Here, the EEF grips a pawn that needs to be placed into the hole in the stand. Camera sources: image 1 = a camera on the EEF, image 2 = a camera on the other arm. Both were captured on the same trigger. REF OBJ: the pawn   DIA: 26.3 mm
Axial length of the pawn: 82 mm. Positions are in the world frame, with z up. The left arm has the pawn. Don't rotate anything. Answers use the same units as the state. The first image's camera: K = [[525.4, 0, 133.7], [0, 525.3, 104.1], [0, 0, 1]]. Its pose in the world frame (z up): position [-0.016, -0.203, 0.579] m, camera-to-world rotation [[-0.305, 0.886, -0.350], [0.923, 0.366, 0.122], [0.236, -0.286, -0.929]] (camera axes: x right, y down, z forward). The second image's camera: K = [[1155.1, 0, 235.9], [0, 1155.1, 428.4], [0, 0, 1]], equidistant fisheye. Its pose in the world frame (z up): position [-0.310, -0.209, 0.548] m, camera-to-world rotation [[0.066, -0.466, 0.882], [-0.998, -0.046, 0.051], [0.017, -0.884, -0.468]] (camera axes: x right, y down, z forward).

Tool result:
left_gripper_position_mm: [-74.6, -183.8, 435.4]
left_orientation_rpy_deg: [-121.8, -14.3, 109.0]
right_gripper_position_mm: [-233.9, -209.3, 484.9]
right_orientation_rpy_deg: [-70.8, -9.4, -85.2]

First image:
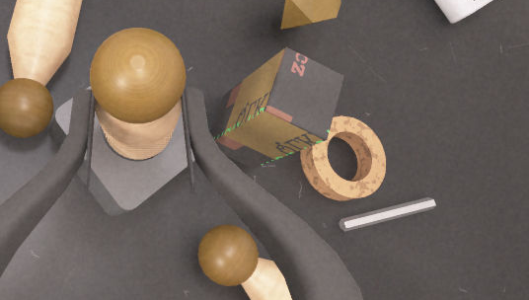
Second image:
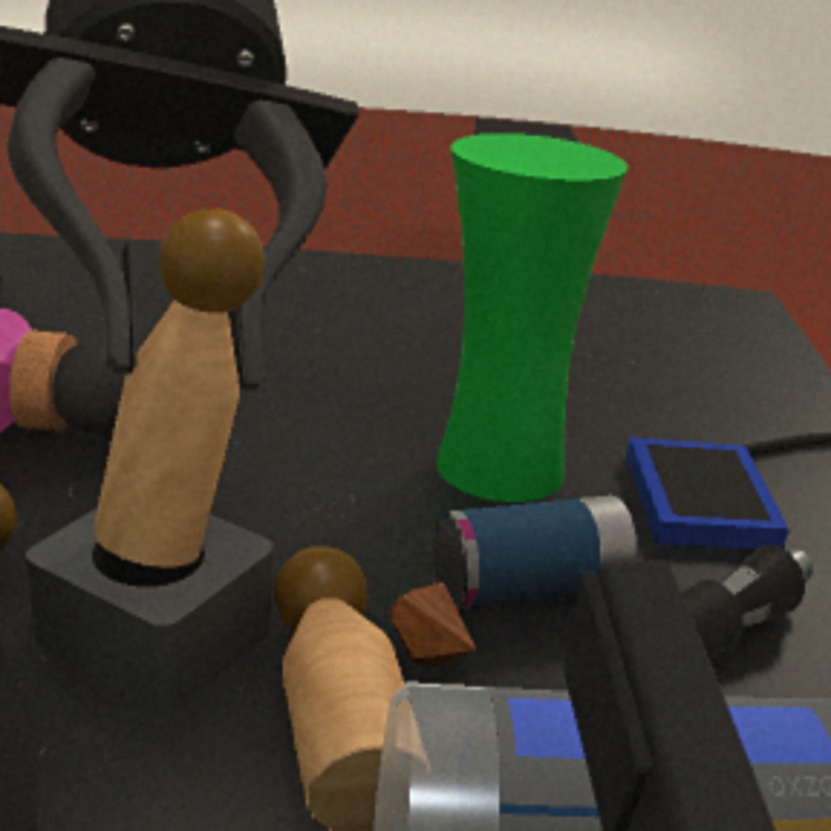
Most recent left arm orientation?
[-121.8, -14.3, 109.0]
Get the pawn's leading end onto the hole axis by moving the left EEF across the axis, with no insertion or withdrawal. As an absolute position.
[-74.9, -184.1, 435.4]
